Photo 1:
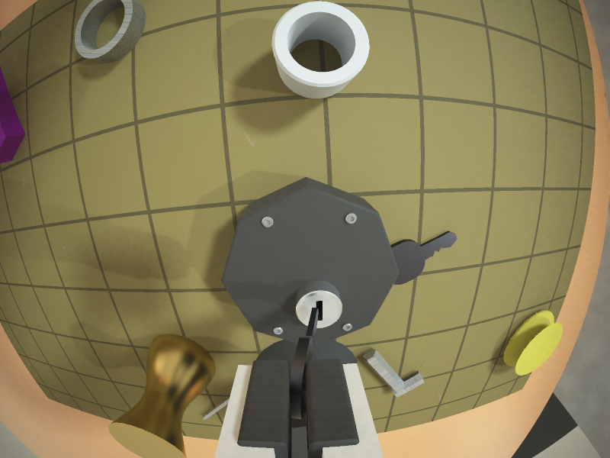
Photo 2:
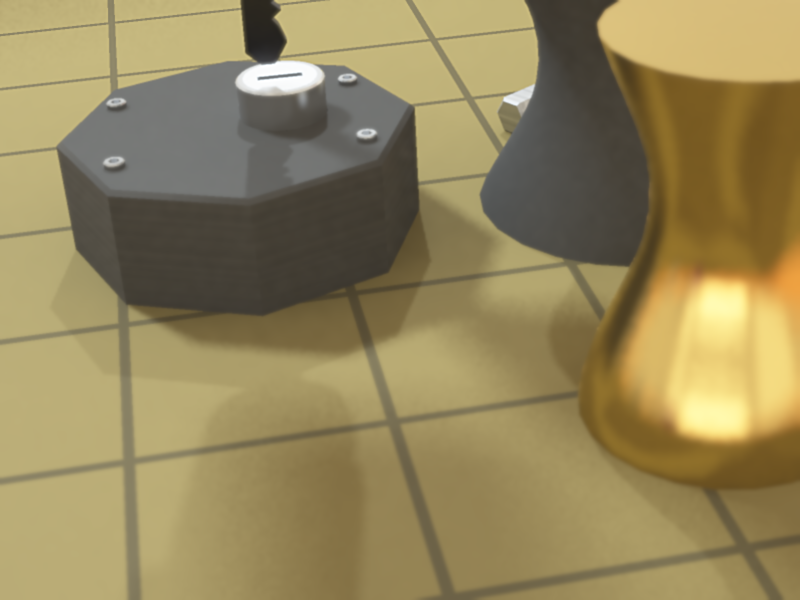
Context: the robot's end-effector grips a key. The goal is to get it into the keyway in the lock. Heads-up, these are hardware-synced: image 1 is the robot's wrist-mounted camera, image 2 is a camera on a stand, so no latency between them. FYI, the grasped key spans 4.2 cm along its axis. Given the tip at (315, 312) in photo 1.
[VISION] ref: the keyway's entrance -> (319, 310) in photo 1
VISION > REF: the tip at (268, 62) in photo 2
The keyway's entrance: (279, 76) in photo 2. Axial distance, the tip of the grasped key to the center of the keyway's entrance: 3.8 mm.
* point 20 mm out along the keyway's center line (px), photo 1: (323, 346)
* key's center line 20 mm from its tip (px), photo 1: (307, 350)
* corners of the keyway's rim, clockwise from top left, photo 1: (315, 301), (322, 300), (322, 320), (316, 320)
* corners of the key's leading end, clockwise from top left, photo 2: (261, 60), (274, 59), (275, 64), (262, 65)
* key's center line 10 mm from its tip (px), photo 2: (264, 17)
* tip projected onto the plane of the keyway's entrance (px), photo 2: (270, 80)
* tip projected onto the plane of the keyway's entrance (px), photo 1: (315, 306)
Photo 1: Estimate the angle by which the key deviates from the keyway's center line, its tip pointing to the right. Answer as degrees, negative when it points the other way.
10
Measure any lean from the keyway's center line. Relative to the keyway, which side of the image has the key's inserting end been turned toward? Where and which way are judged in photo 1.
Right
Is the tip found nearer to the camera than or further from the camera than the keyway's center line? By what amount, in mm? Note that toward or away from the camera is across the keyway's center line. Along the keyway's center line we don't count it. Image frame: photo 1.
2.2 mm nearer
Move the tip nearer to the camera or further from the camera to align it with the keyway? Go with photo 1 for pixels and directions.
further
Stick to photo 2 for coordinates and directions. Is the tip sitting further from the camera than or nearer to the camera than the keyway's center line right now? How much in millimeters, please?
1.7 mm nearer
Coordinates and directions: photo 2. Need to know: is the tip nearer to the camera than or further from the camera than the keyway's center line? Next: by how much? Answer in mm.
1.7 mm nearer
